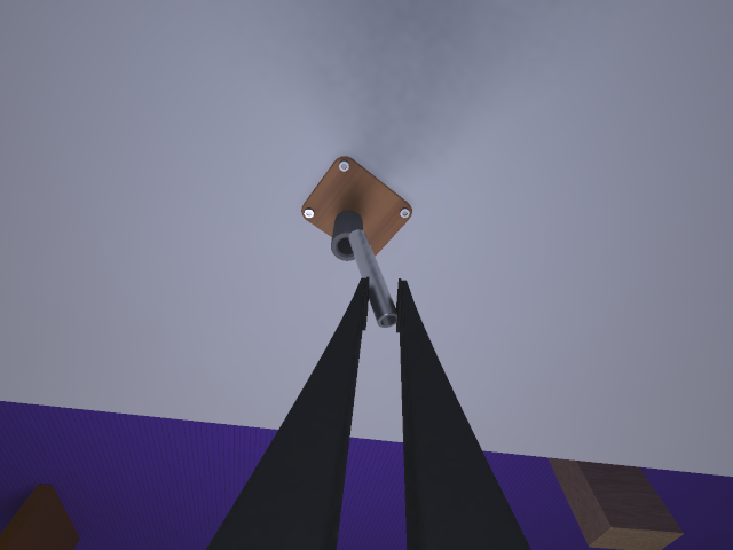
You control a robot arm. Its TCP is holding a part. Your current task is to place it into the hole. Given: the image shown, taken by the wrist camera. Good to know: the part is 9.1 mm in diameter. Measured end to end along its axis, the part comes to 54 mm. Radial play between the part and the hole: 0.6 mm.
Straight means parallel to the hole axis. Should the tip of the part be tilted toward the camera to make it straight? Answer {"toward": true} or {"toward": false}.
{"toward": false}
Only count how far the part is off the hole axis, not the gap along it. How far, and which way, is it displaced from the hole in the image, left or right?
5.1 mm right
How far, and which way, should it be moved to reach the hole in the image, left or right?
5.1 mm left
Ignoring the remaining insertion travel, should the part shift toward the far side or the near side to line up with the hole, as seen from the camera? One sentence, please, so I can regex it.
It should shift toward the far side.
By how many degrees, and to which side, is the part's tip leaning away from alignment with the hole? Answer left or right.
14 degrees, left
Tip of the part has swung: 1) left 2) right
1
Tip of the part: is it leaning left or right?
Left.
